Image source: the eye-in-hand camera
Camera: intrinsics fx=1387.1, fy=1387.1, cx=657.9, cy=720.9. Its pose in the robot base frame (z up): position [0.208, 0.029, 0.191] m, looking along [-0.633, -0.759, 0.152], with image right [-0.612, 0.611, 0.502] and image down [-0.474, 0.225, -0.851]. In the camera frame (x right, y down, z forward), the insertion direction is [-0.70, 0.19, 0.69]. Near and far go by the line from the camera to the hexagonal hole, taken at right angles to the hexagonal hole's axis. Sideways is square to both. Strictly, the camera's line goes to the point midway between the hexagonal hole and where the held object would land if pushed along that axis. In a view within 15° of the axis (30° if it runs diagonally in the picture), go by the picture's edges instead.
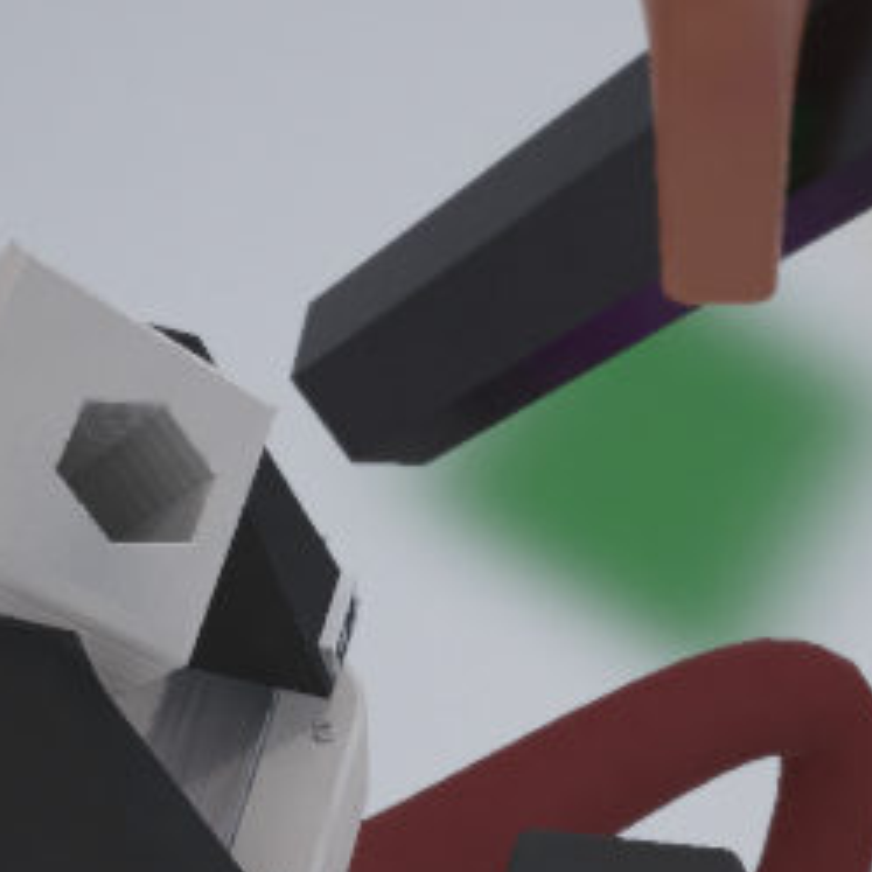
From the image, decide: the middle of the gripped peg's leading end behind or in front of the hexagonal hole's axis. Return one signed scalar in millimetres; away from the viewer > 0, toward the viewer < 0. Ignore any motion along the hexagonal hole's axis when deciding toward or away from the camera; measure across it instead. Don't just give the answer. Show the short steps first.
Tip at (364, 388), hexagonal hole at (140, 472)
Gap along the axis ≈ 39.2 mm
Pushed straight in, it lands at (190, 498)
Its miss has a component of 23.6 px away from the viewer
Scale that way ≈ 6.95 px/mm
Offset = 23.6 / 6.95 = 3.4 mm
Answer: +3.4

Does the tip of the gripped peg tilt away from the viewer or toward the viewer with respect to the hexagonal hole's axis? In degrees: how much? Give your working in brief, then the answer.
If it were straight, the gripped peg would be seen about 41° from end-on
It's seen about 47° from end-on
Its tail end leans 47 - 41 = 6° away from the viewer, so its tip points toward the viewer
Answer: Toward, 6°

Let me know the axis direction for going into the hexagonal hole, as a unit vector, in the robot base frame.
[-0.09, -0.91, -0.41]

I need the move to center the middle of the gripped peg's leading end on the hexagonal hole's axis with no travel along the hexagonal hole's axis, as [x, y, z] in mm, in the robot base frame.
[6.7, -0.4, -0.8]

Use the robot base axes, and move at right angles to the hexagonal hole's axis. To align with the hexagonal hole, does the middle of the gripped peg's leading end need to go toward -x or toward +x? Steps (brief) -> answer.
Move toward the bottom of the picture ≈ -5.8 mm, along [-0.90, 0.25, -0.36]
Move away from the viewer ≈ -3.4 mm, along [-0.43, -0.33, 0.84]
x: -5.8 × -0.9 + -3.4 × -0.43 = 6.7 mm
Answer: +x

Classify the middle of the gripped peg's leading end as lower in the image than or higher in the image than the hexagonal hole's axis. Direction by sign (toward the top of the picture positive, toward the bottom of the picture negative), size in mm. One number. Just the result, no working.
-5.8

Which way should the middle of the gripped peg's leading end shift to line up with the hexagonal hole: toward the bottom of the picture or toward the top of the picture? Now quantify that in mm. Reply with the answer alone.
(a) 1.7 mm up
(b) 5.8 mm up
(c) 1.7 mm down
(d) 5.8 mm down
b
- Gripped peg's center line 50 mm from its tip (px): (730, 148)
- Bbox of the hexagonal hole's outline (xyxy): [60, 399, 214, 542]
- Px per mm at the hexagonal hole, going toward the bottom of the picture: 8.7
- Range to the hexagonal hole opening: 18.3 cm
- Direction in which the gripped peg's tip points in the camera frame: [-0.74, 0.25, 0.62]
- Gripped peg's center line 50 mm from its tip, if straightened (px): (708, 170)
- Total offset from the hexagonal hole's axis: 6.7 mm
